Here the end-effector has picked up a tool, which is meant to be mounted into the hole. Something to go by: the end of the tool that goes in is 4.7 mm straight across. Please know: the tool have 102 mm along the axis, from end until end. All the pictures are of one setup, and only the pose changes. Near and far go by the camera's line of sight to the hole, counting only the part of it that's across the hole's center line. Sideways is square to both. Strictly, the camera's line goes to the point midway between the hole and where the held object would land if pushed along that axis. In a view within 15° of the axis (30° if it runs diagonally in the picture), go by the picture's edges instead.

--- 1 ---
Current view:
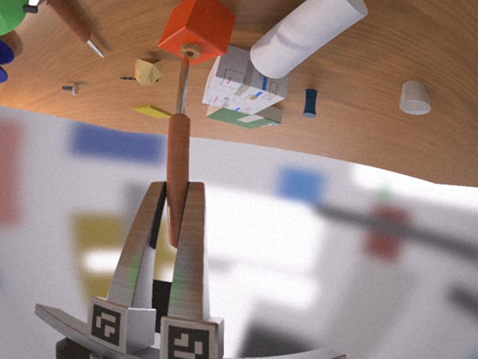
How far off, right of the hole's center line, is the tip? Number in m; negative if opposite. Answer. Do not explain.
-0.002
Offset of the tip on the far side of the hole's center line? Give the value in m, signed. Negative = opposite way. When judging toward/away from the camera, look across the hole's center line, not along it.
-0.003
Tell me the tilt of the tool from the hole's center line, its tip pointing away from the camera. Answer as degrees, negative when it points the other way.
7
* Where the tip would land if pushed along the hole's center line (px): [187, 50]
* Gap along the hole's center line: 0.002 m

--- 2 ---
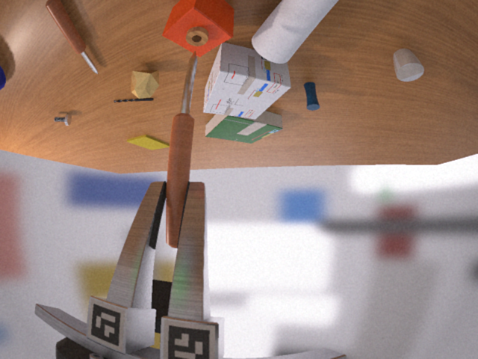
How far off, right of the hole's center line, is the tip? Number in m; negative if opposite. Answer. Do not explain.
0.000
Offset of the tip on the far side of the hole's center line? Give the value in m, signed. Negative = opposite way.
0.001
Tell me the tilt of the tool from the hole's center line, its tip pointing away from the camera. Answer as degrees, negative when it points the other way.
-8
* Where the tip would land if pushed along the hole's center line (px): [197, 40]
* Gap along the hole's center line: 0.009 m

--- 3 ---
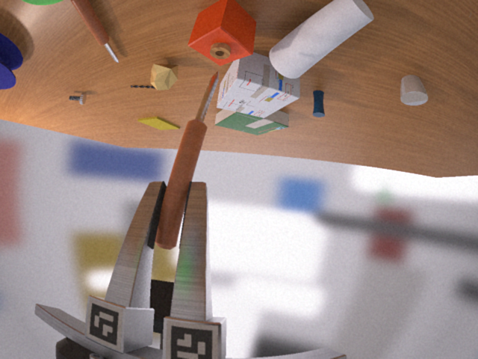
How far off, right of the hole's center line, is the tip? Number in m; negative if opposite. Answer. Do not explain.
0.001
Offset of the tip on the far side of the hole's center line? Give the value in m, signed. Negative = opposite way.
0.004
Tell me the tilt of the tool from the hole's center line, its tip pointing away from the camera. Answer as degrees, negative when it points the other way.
12
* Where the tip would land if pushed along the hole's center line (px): [220, 57]
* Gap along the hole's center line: 0.012 m

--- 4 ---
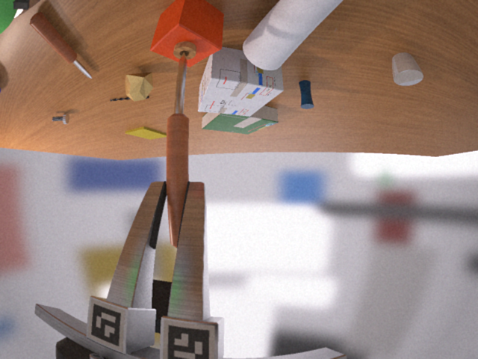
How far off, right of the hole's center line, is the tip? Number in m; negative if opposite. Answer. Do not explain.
0.000
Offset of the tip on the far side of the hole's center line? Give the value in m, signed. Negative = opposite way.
-0.002
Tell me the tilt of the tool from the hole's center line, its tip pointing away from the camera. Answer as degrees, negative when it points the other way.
-1
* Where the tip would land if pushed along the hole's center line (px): [184, 51]
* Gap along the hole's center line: 0.000 m

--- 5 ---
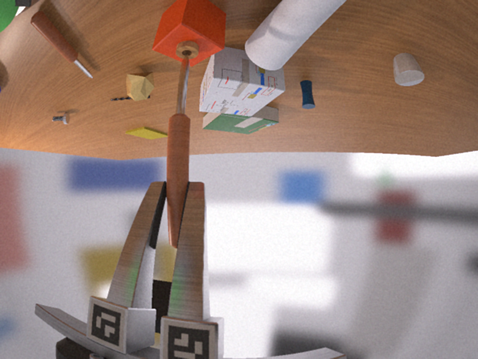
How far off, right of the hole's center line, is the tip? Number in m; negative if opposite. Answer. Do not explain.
0.000
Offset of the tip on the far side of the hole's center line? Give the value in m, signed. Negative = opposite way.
0.000
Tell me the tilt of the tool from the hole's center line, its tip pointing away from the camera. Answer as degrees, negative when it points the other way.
0
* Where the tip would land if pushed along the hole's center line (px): [187, 53]
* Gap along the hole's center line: 0.000 m

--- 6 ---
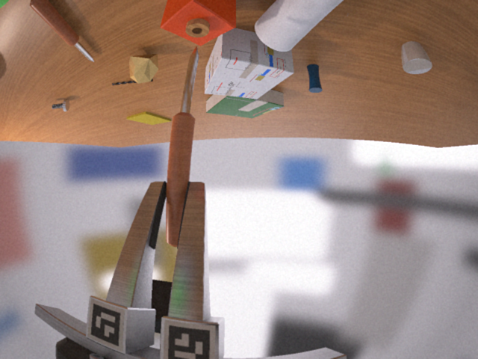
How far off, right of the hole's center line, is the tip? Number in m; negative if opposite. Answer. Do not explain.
0.001
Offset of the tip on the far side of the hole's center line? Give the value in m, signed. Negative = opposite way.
0.002
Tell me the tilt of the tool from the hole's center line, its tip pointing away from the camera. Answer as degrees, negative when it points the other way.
-1
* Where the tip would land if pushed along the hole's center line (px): [198, 33]
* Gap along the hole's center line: 0.010 m

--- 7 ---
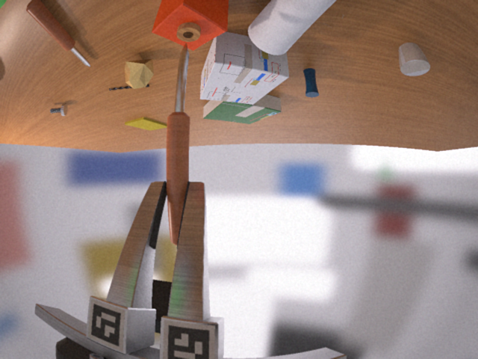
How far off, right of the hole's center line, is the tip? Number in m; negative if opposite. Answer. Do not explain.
0.000
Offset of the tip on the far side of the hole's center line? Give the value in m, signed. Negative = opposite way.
-0.001
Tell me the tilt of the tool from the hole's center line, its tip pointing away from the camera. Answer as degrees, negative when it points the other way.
-5
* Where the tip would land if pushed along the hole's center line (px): [187, 33]
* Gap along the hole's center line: 0.007 m
